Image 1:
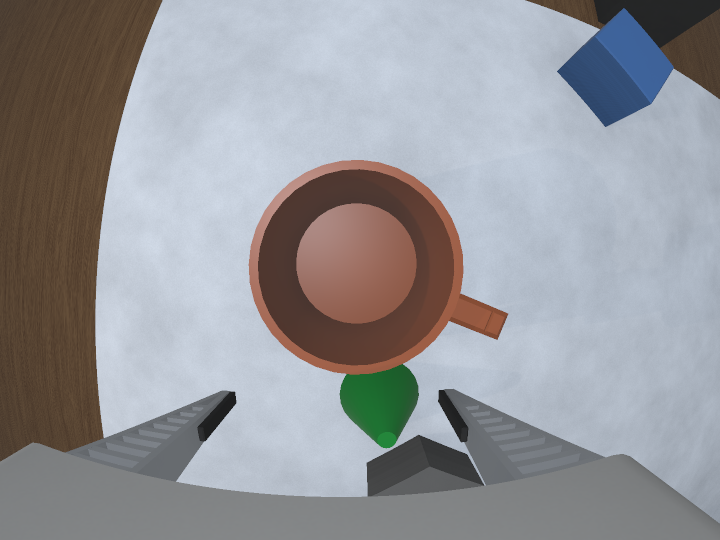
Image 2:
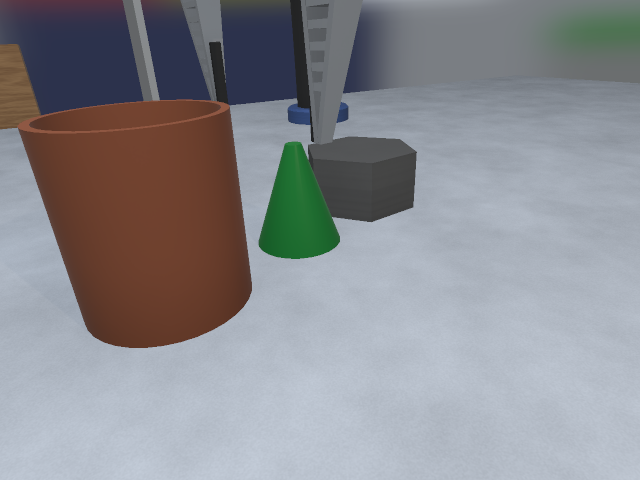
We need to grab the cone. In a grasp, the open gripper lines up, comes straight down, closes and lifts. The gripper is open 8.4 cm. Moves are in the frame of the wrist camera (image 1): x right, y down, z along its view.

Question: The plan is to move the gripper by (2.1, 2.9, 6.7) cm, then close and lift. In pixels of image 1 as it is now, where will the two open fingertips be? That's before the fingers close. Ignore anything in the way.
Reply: (309, 406) and (446, 401)

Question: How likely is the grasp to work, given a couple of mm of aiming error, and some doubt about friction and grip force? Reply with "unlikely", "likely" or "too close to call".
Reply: likely

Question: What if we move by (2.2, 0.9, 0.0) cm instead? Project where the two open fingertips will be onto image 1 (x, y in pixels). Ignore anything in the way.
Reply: (287, 420) and (486, 412)

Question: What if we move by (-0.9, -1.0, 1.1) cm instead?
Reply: (224, 367) and (413, 366)

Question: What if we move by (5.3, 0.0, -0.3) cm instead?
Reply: (363, 405) and (554, 387)

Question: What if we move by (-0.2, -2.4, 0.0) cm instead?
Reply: (228, 340) and (436, 338)

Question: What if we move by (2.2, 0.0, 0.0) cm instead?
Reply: (286, 400) and (487, 392)

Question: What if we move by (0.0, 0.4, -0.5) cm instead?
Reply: (233, 410) and (439, 408)

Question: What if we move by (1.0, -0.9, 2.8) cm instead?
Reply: (273, 362) and (447, 358)

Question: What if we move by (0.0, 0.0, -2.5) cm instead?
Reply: (214, 419) and (453, 419)
